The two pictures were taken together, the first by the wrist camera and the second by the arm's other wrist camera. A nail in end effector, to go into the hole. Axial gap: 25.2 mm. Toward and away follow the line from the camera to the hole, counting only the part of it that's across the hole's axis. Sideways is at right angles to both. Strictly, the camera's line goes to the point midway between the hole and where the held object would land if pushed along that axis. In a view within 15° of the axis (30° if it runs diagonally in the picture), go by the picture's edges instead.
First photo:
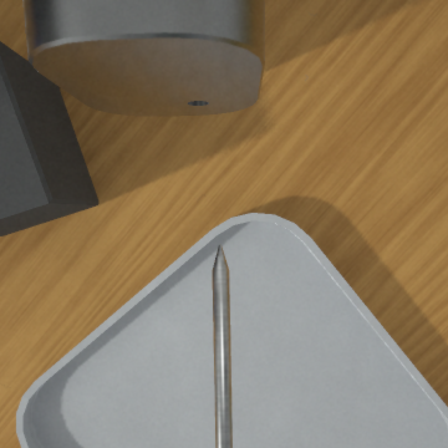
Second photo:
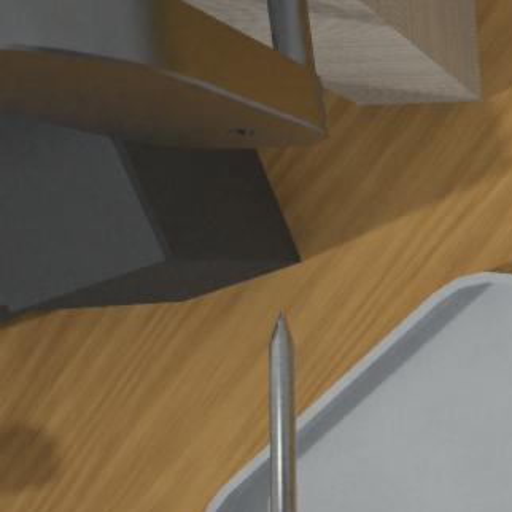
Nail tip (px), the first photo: (220, 244)
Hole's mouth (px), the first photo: (198, 103)
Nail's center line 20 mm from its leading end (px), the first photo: (222, 353)
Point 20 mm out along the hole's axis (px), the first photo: (202, 216)
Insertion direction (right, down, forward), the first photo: [-0.02, -0.98, -0.18]
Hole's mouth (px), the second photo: (243, 132)
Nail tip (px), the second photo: (281, 312)
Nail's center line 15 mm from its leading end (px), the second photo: (283, 417)
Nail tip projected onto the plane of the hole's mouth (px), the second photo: (255, 127)
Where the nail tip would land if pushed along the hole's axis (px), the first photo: (216, 99)
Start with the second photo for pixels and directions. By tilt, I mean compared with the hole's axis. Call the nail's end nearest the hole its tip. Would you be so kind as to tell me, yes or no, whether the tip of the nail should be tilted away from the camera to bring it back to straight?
No
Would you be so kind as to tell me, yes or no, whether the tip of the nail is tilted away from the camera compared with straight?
Yes
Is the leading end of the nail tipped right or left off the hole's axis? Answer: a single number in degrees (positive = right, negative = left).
6
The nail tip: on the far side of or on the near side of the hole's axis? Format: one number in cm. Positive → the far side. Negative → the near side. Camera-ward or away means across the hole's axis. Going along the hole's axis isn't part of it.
-0.38
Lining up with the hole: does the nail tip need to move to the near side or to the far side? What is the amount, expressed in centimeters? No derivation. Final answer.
Far side, 0.38 cm
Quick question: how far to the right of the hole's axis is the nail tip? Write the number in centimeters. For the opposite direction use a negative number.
0.14
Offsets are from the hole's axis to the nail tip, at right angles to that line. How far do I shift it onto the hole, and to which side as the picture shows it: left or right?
1.4 mm to the left
